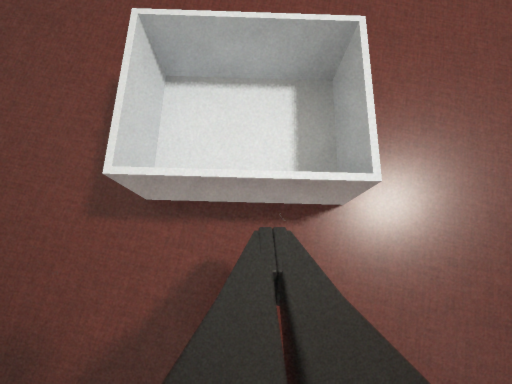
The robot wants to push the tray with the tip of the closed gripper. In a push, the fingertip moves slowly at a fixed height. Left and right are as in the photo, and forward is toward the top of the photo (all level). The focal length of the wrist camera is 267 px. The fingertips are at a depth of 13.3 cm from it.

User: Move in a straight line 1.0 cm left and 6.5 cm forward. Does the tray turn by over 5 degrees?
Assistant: No

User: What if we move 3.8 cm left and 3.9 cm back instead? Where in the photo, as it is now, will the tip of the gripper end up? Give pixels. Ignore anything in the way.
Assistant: [189, 330]

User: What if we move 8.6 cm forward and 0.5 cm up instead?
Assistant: [270, 86]

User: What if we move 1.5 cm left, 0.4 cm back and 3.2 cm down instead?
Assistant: [243, 253]

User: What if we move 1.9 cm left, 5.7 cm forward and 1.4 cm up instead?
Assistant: [234, 124]
